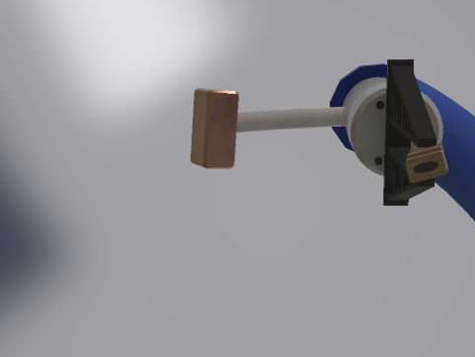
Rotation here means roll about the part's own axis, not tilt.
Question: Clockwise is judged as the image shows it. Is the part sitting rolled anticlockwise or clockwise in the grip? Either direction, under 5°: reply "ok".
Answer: anticlockwise
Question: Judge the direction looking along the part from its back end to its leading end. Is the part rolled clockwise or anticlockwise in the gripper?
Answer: clockwise
